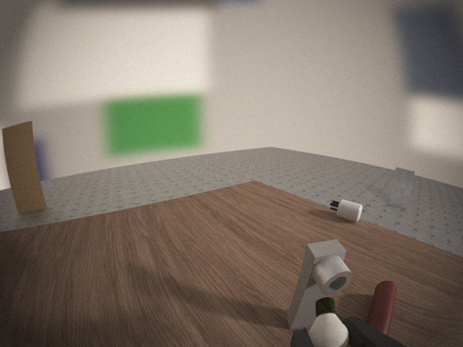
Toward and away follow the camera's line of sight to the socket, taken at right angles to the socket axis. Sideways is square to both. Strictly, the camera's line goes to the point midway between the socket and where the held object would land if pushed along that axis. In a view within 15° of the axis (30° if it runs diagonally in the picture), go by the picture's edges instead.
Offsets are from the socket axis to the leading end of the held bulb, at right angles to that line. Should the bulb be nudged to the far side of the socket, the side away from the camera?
No
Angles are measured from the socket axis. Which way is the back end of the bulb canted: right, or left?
It's canted left.
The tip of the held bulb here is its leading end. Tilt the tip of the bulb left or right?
Left
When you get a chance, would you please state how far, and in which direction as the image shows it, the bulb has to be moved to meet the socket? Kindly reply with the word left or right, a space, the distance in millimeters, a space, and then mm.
right 11.6 mm
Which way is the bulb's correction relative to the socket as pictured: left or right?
Right
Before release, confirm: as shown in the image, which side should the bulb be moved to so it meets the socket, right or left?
Right
